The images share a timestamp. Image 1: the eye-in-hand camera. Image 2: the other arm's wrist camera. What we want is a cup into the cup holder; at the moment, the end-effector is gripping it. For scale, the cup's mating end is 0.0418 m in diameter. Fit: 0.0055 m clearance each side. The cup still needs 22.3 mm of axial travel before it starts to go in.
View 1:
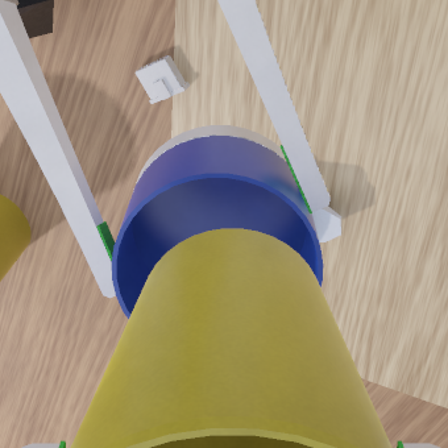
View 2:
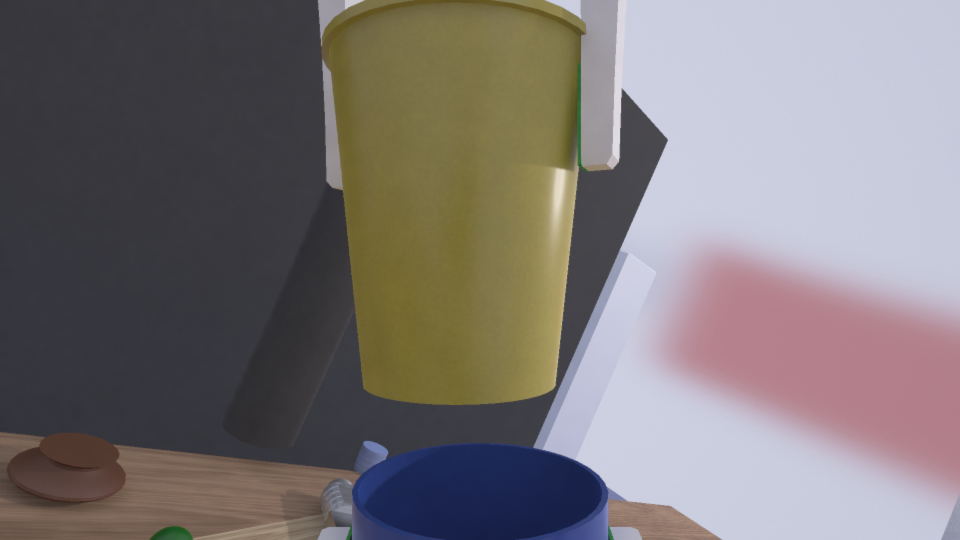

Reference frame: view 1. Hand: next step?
It's lined up and straight, so guide it straight in.
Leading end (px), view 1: [232, 311]
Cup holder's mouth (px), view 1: [217, 272]
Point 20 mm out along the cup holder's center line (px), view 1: [215, 315]
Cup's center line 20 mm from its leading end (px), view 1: [231, 367]
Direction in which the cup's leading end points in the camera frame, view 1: [-0.01, -0.26, 0.97]
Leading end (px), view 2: [459, 381]
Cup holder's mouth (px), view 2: [480, 482]
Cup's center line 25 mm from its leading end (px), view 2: [460, 268]
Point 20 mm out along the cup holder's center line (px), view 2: [480, 391]
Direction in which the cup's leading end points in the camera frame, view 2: [0.00, 1.00, -0.01]
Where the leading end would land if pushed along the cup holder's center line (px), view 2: [459, 483]
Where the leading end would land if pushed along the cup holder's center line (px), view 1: [232, 263]
